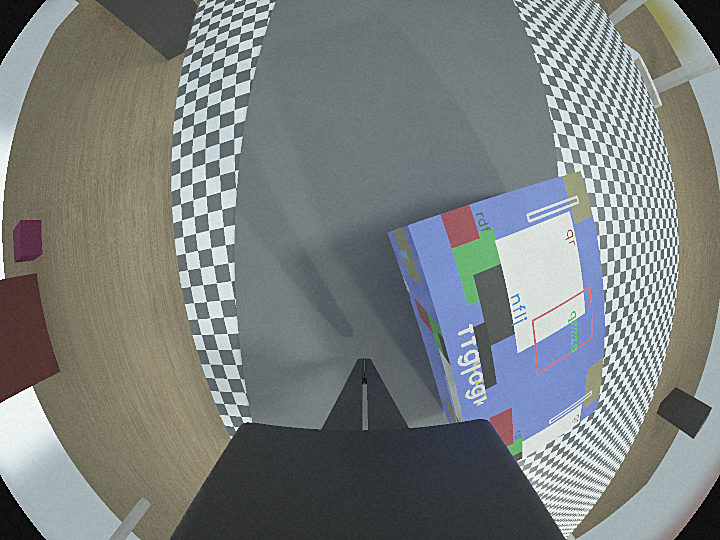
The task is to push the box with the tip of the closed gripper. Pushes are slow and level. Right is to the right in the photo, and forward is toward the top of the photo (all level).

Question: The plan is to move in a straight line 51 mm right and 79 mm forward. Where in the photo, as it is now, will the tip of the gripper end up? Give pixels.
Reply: [449, 236]

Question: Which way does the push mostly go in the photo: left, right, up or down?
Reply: up

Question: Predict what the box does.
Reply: It slides, and turns clockwise by about 30° (seen from above).

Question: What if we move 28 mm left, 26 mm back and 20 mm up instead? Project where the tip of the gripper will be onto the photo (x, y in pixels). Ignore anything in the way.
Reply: [318, 410]
